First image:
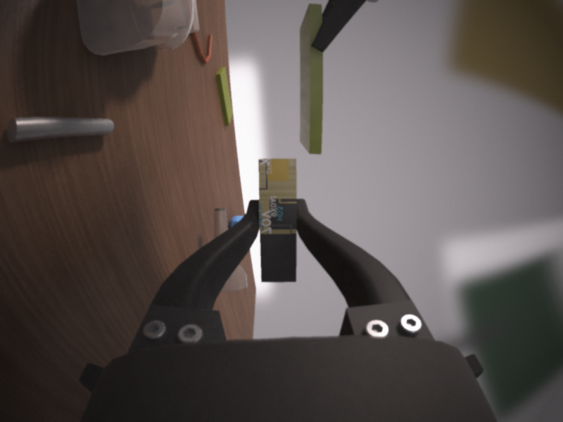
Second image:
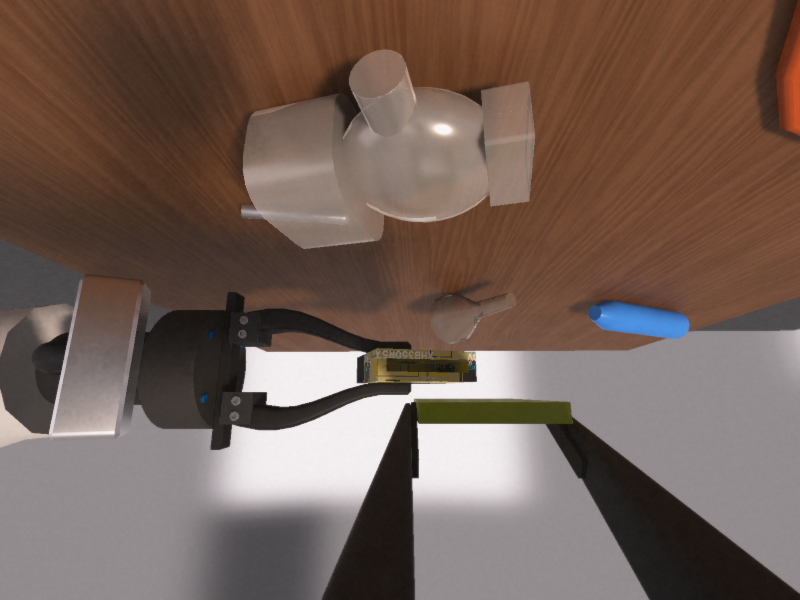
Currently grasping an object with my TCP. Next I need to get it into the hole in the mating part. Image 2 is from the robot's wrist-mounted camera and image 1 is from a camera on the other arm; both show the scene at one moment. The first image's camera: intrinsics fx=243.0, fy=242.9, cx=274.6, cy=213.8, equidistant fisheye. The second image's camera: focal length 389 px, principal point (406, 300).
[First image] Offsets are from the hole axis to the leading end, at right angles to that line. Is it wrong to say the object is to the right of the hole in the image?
No
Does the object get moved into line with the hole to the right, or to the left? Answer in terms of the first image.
left
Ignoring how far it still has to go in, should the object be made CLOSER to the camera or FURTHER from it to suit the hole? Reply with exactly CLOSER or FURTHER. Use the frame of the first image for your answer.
CLOSER
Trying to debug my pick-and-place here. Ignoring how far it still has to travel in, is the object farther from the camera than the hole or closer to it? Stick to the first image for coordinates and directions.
Farther
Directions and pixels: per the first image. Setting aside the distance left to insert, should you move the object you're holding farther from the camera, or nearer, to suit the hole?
Nearer
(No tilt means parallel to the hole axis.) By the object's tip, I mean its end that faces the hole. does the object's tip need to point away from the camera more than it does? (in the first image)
no
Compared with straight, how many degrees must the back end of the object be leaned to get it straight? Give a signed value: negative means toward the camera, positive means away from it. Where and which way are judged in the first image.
+18°
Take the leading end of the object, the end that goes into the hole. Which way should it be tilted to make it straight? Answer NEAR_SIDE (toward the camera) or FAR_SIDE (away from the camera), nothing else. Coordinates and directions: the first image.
NEAR_SIDE
